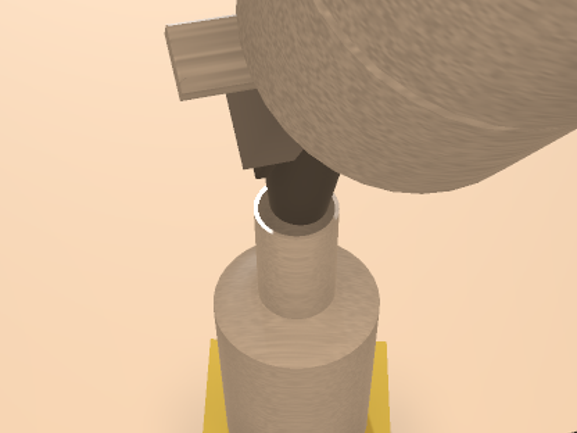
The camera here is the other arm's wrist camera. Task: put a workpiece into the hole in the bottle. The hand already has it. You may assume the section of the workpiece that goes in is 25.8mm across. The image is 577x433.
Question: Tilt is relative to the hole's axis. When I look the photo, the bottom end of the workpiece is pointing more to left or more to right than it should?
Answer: left
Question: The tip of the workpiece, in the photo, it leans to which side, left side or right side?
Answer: left
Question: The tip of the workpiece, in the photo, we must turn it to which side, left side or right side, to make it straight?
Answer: right
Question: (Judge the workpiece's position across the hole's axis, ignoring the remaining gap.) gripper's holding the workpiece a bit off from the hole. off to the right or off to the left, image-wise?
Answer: to the right
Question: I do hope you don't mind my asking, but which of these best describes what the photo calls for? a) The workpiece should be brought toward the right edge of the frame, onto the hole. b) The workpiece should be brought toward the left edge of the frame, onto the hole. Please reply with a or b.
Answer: b
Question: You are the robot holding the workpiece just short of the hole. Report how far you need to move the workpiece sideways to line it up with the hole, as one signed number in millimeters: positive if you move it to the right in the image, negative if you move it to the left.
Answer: -0.8 mm
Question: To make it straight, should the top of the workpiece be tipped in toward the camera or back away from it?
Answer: It should be tipped 4 degrees back away from the camera.
